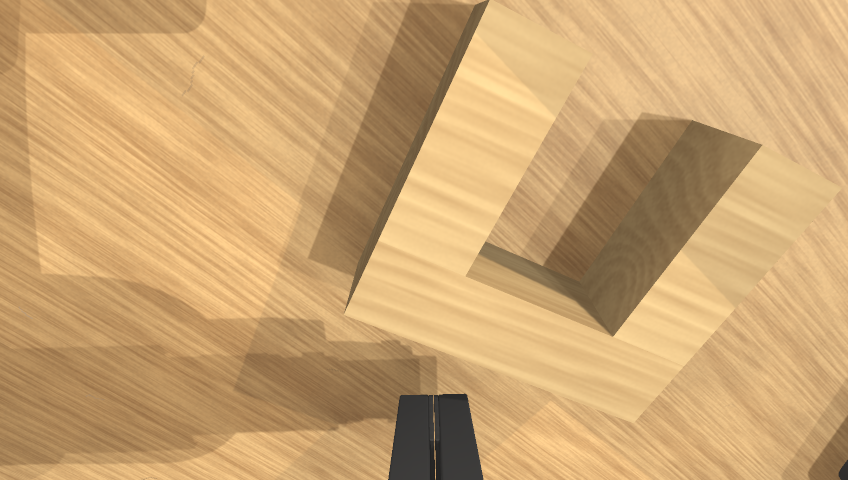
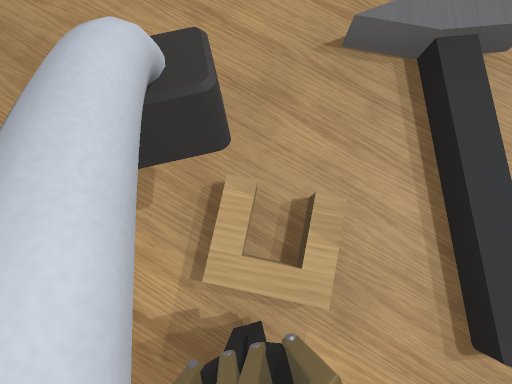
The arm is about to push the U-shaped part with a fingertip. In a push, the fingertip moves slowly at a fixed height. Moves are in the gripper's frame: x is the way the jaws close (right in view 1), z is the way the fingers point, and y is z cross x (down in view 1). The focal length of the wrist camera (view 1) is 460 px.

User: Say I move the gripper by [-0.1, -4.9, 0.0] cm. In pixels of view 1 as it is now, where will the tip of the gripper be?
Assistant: [426, 263]

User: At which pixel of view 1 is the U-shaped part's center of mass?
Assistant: [548, 249]

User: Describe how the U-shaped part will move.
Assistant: It slides, and turns clockwise by about 30° (seen from above).

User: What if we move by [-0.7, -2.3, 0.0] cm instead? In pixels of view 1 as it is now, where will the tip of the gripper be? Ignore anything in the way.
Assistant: [404, 357]

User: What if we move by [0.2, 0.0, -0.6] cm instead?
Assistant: [441, 447]

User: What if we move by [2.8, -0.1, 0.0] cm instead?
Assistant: [542, 422]

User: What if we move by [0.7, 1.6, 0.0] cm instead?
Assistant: [459, 467]
